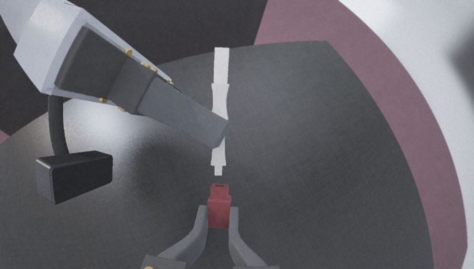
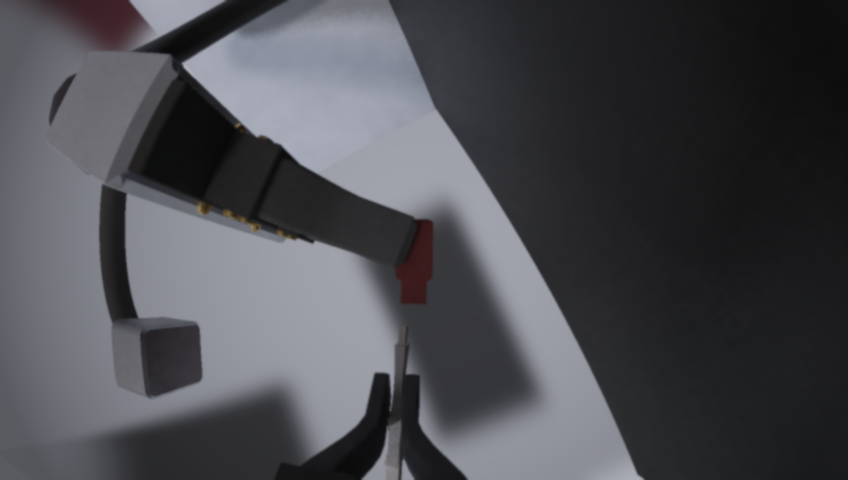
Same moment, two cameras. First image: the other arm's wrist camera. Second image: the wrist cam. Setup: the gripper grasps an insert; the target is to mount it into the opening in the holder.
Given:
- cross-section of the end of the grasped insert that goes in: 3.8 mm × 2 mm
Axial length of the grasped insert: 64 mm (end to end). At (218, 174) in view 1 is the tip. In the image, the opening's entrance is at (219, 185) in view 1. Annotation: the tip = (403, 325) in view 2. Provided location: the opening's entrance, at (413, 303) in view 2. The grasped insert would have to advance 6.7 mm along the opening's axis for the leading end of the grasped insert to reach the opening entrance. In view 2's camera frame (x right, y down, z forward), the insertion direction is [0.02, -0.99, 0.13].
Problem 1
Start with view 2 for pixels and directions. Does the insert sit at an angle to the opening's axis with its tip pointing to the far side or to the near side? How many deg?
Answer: 0 deg
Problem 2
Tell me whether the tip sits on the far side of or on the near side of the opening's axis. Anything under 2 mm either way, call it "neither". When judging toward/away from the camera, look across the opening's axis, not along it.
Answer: neither
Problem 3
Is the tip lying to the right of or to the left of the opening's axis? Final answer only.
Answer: Left
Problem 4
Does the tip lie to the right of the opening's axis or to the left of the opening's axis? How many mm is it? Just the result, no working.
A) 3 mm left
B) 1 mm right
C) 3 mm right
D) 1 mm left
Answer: A
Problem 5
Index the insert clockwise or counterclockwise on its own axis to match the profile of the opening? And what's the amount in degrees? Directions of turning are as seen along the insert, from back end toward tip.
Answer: Hard to tell from this view: probably between 34 deg clockwise and 0 deg. A closer look or another angle would help.
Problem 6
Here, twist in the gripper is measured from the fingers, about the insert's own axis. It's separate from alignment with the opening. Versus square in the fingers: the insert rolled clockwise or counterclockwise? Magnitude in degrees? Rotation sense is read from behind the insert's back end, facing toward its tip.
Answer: Unclear from this view: probably between 21 deg clockwise and 13 deg counterclockwise. A closer look or another angle would help.
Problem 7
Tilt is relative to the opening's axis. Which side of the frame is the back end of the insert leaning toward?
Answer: Left
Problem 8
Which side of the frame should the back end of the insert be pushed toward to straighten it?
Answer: Right
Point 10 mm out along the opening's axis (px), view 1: (220, 167)
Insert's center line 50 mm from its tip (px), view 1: (220, 75)
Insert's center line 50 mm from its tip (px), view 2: (394, 470)
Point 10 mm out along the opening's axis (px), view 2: (413, 336)
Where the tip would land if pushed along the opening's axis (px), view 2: (404, 302)
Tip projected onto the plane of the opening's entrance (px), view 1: (218, 187)
